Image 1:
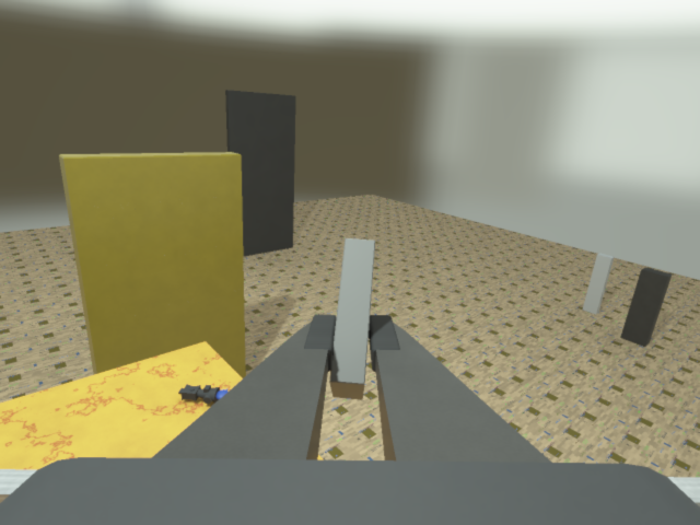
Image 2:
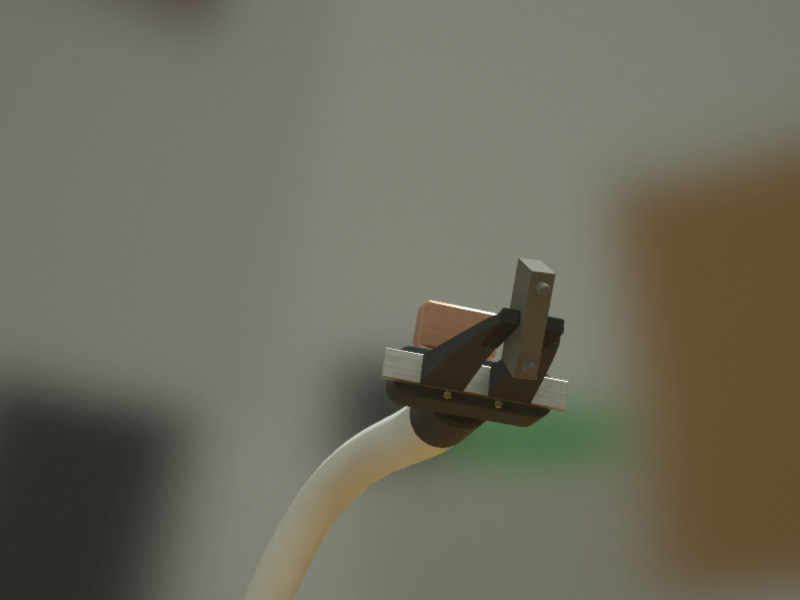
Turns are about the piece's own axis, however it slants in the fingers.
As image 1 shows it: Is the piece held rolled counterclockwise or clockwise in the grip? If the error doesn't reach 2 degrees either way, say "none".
Clockwise

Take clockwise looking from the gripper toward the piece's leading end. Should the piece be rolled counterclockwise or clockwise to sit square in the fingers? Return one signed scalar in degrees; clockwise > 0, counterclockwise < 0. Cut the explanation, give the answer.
-5

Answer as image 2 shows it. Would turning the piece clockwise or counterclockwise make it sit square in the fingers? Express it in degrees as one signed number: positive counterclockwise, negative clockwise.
-5

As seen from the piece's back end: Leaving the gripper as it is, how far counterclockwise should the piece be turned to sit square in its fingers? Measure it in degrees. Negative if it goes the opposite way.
5
